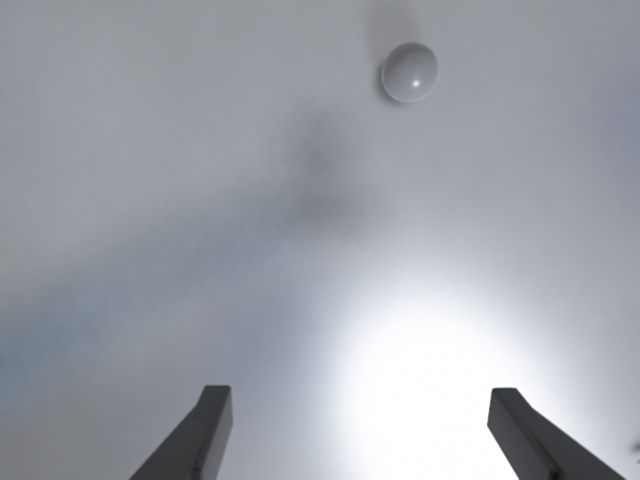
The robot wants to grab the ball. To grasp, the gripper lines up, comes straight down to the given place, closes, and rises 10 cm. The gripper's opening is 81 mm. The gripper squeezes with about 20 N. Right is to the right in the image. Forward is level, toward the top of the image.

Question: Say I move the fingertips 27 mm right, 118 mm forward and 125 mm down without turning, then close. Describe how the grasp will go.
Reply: It's held firmly, and lifts cleanly.

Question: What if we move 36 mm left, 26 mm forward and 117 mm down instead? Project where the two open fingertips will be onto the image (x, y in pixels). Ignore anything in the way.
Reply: (210, 238) and (347, 239)

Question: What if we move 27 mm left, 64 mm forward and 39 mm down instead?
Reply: (172, 187) and (388, 190)

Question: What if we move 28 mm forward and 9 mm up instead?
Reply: (220, 339) and (511, 341)

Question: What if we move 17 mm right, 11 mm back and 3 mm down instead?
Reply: (287, 427) and (530, 428)

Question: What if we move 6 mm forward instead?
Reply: (231, 388) and (489, 390)

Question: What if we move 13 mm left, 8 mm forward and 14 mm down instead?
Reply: (203, 358) and (437, 360)

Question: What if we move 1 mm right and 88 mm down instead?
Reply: (268, 298) and (419, 299)
